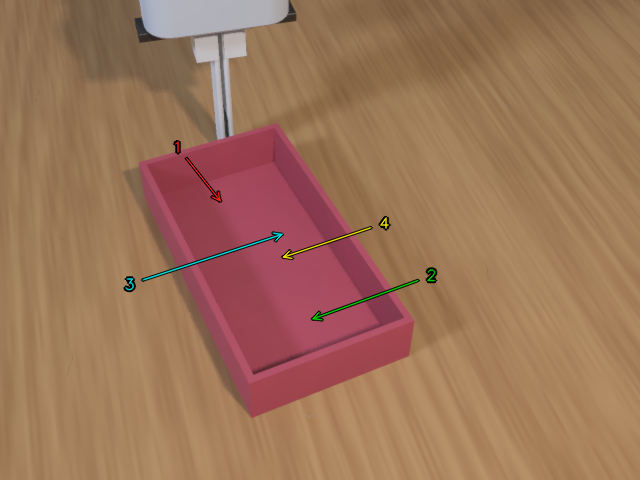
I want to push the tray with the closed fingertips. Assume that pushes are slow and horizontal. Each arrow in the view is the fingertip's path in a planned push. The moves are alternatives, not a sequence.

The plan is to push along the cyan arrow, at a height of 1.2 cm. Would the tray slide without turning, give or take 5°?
No.

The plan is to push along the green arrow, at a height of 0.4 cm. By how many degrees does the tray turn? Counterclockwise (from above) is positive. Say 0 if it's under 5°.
-21

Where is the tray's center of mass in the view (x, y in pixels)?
[266, 260]
